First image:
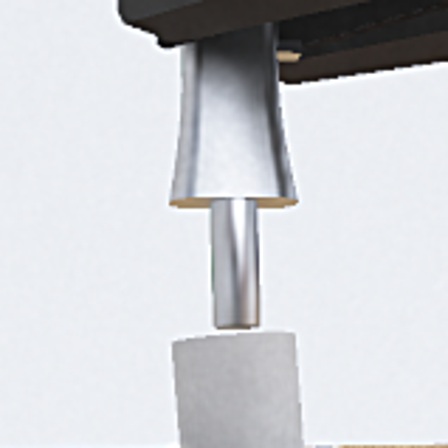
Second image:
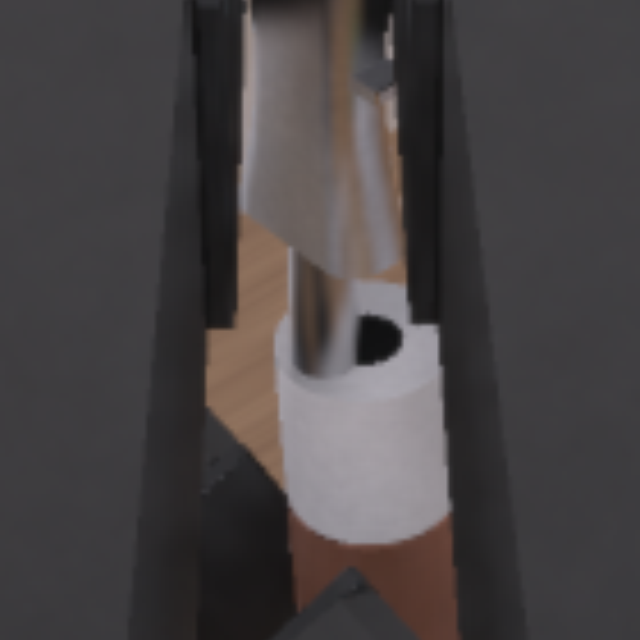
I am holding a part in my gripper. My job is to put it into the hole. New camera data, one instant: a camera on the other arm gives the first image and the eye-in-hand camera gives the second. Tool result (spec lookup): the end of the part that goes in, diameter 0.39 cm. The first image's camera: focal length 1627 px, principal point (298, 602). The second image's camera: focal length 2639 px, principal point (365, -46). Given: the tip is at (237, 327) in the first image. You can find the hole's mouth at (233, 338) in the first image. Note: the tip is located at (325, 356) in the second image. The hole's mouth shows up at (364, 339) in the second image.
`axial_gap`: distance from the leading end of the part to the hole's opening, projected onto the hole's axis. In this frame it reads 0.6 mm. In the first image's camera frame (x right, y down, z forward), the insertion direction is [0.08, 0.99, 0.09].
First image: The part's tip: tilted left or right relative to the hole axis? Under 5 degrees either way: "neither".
neither

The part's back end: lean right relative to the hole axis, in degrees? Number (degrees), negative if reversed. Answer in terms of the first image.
3

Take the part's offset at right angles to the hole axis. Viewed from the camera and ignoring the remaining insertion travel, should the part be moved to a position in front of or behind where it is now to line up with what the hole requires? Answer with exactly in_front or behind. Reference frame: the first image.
behind
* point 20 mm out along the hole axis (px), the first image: (213, 92)
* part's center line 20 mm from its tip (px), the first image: (229, 76)
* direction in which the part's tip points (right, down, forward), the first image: [0.03, 1.00, 0.07]
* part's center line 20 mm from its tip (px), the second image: (319, 72)
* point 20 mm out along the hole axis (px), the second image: (346, 51)
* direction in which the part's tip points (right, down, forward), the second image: [0.01, 0.82, 0.57]
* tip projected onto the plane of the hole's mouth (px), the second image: (325, 364)
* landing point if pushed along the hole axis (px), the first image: (237, 335)

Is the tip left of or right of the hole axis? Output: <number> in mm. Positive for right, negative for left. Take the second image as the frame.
-2.3

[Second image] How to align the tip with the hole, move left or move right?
right
